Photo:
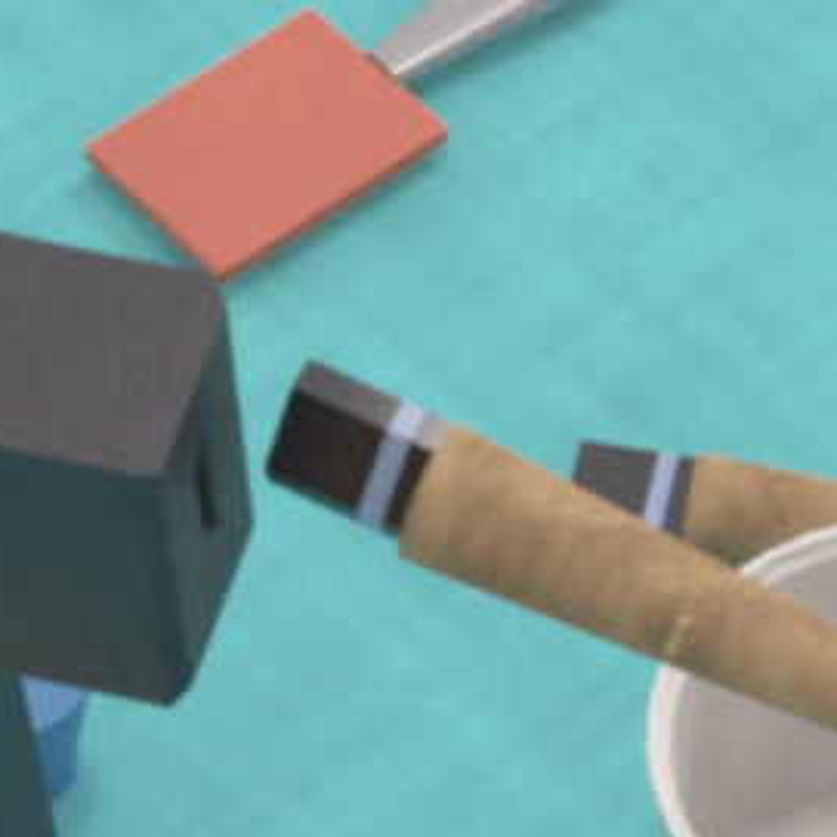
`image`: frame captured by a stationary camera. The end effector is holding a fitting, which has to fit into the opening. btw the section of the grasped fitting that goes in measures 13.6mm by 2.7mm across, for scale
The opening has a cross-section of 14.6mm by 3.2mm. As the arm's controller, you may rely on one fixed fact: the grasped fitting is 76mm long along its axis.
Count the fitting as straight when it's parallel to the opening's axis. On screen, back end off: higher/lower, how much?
Lower, 12.8°

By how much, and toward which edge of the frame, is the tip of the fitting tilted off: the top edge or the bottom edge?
12.8° toward the top edge

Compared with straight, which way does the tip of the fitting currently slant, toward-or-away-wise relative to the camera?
Toward the camera

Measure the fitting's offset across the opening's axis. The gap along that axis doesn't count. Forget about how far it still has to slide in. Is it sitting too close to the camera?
No

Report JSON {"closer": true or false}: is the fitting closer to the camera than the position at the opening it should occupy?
{"closer": false}

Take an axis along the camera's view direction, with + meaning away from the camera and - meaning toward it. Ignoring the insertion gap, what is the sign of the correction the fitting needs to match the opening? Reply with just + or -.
-

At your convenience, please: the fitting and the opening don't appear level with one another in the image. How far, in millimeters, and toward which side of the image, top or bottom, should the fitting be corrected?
Toward the bottom, 7.8 mm
